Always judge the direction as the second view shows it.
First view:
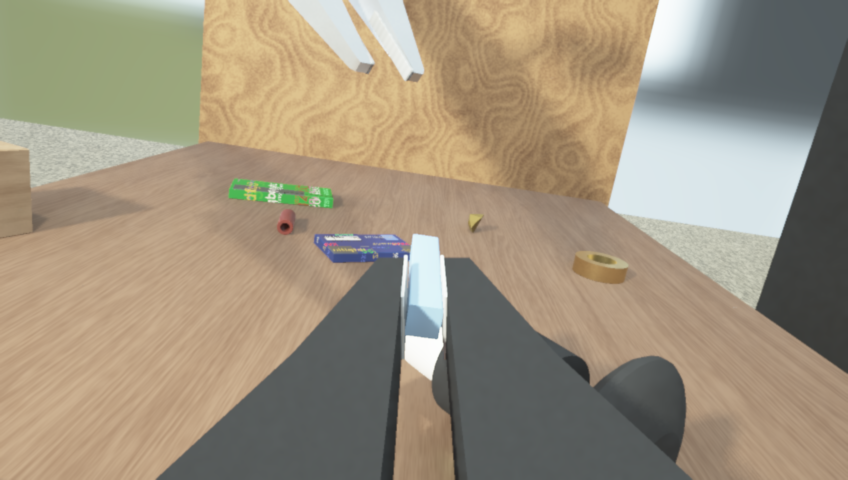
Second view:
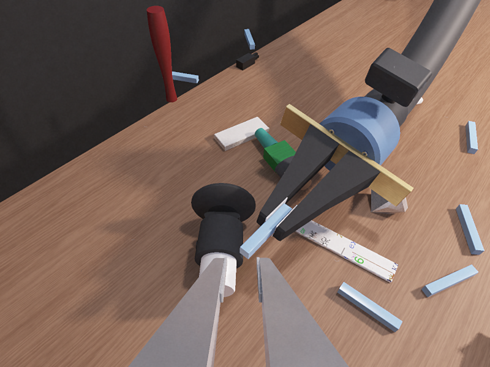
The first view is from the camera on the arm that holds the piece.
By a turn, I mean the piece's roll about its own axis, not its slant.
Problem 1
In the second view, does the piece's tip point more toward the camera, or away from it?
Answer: toward
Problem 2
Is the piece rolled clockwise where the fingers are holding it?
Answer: no
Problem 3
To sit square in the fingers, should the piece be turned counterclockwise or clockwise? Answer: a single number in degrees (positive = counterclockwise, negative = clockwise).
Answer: -9
